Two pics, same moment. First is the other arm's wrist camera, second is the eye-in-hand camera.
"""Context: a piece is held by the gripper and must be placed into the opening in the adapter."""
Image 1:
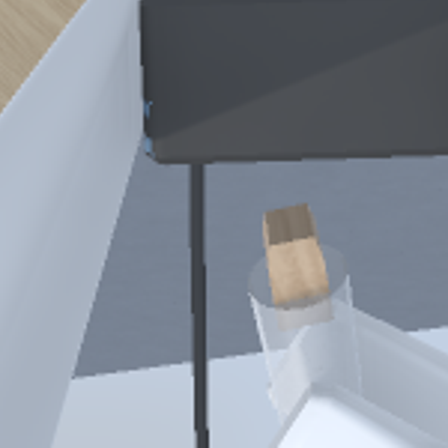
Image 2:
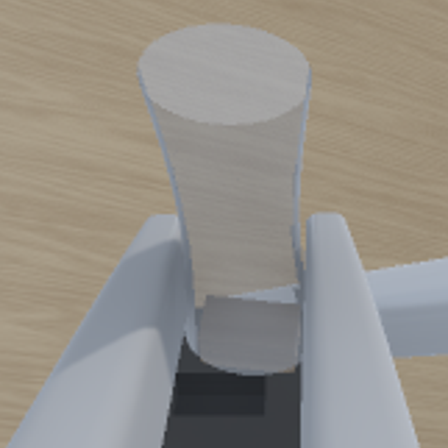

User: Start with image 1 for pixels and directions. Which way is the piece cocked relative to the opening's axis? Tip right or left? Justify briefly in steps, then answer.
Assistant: Tip at (288, 223)
10 mm back along its center line: (304, 313)
If it were straight, that would be at (292, 316)
The difference has a component of 12.5 px right
At about 9.52 px/mm, that's 12.5 / 9.52 = 1.3 mm
Its back end leans asin(1.3 / 10) = 7° that way, so its tip points left
Answer: Left
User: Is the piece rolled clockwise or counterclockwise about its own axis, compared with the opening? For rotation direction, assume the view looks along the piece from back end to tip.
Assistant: Clockwise
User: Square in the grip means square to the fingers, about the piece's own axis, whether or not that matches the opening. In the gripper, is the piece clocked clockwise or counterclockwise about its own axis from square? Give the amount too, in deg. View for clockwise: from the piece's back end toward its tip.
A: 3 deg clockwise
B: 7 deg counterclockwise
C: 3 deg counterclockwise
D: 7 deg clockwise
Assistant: D
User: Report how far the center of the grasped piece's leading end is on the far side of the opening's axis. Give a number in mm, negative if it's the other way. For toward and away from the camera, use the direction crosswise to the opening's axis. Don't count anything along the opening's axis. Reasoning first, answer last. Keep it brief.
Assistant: Image 1: tip at (288, 223), opening at (288, 116)
Image 2: tip at (252, 351), opening at (219, 393)
Let g be the gap along the axis, d the offset away from image 1's camera, and s the offset to the right in image 1
s ≈ -0.4 mm
In image 1 it looks 11.0 mm out along the axis: 0.96 g - 0.3 d = 11.0
In image 2 it looks 4.0 mm across the axis (right is positive): -0.99 d - 0.12 s = 4.0
Solving: g = 10.2 mm, d = -4.0 mm
Answer: -4.0
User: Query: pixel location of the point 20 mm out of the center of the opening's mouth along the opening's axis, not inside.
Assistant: (295, 298)
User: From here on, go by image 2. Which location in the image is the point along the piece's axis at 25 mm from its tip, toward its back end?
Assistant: (243, 260)
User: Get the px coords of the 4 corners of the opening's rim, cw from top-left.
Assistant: (175, 372), (265, 372), (265, 415), (172, 415)
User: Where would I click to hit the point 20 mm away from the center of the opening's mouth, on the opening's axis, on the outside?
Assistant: (219, 309)
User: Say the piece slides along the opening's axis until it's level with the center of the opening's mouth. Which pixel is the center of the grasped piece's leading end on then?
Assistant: (251, 393)
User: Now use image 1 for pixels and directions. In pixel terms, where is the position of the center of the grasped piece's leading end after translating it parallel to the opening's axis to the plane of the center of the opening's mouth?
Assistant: (285, 127)
